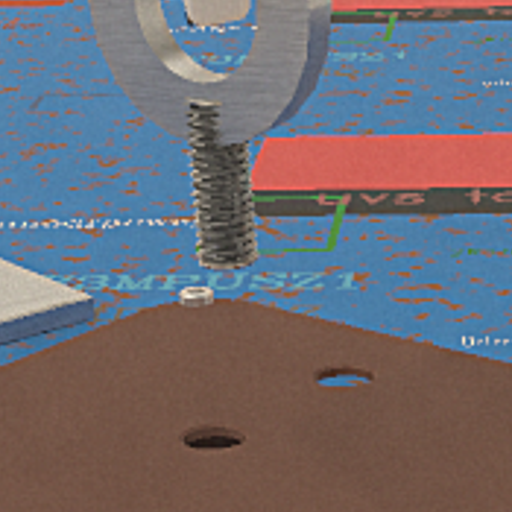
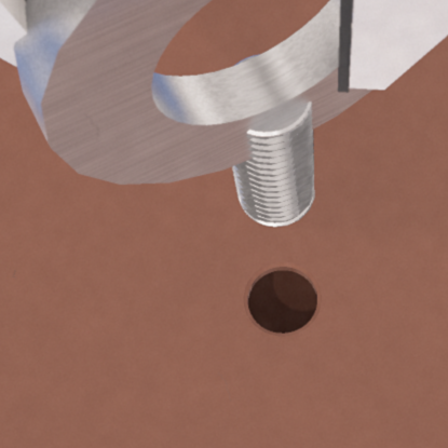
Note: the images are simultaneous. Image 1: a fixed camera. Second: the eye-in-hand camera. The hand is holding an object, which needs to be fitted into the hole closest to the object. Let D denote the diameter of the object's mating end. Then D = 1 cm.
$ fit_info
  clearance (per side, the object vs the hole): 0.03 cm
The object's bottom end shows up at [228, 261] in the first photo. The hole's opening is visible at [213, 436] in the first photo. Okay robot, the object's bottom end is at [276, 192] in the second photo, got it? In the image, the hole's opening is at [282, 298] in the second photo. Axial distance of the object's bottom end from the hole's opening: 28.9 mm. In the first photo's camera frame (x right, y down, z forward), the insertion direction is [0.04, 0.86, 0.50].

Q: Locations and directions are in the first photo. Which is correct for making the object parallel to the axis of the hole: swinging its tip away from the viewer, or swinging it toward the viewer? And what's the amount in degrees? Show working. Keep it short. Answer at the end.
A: If it were straight, the object would be seen about 73° from end-on
It's seen about 74° from end-on
Its back end leans 74 - 73 = 1° away from the viewer, so its tip points toward the viewer
Final answer: 1 deg away
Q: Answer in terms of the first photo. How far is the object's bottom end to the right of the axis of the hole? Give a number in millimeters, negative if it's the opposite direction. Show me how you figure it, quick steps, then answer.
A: Tip at [228, 261], hole at [213, 436]
Gap along the axis ≈ 28.9 mm
Pushed straight in, it lands at [237, 429]
Its miss has a component of 24.4 px to the right
Scale that way ≈ 5.93 px/mm
Offset = 24.4 / 5.93 = 4.1 mm
Final answer: 4.1
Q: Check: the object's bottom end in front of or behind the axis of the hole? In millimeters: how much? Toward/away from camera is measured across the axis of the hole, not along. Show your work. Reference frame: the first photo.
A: The first photo: tip at [228, 261], hole at [213, 436]
The second photo: tip at [276, 192], hole at [282, 298]
Let g be the gap along the axis, d the offset away from the first photo's camera, and s the offset to the right in the first photo
s ≈ 4.1 mm
In the first photo it looks 27.8 mm out along the axis: 0.93 g + 0.37 d = 27.8
In the second photo it looks -0.4 mm across the axis (right is positive): -0.9 d + 0.43 s = -0.4
Solving: g = 28.9 mm, d = 2.4 mm
Final answer: 2.4 mm behind
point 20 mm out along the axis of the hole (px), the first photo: [206, 321]
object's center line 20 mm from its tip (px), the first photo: [218, 137]
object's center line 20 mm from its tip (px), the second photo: [268, 121]
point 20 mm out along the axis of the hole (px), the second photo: [281, 251]
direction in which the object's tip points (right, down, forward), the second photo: [-0.04, 0.37, 0.93]
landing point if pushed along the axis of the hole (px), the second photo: [279, 268]
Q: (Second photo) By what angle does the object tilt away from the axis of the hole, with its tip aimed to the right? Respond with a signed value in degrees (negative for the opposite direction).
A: 2
